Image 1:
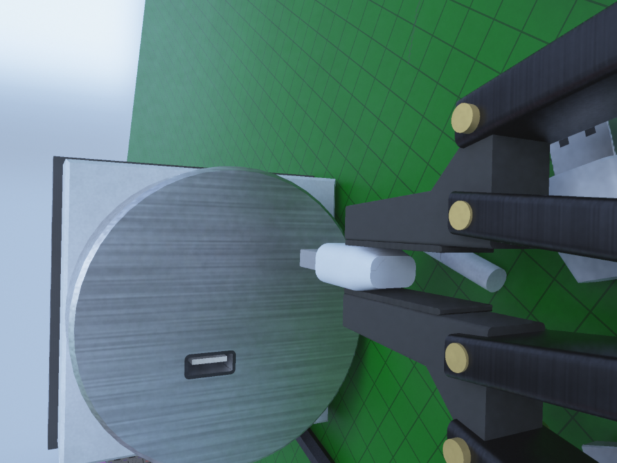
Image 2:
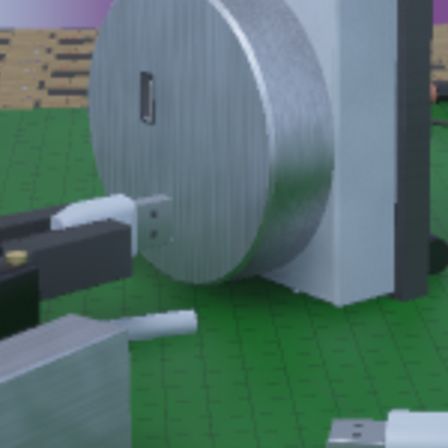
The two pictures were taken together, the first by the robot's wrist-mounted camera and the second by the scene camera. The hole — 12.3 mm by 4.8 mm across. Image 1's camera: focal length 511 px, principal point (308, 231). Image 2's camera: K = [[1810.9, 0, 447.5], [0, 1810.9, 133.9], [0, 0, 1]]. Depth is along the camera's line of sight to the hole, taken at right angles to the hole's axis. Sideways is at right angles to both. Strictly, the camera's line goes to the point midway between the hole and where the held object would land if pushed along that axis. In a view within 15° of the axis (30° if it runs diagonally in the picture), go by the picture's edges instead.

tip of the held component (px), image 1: (320, 257)
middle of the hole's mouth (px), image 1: (210, 364)
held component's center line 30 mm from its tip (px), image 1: (388, 270)
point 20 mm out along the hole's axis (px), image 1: (235, 386)
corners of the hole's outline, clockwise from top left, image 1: (188, 357), (232, 353), (232, 370), (187, 376)
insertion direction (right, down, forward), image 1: [-0.46, -0.03, 0.89]
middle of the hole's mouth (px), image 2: (147, 98)
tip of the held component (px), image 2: (167, 218)
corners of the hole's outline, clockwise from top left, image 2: (141, 74), (152, 77), (153, 122), (142, 119)
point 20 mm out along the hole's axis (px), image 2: (83, 108)
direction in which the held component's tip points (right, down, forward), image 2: [0.73, -0.14, 0.66]
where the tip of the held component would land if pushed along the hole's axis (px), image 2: (215, 208)
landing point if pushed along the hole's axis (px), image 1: (295, 253)
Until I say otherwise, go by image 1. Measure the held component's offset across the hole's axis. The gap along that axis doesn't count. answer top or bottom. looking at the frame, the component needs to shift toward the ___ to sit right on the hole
bottom
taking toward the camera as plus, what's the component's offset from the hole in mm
-10 mm
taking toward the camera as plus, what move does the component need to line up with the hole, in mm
+10 mm
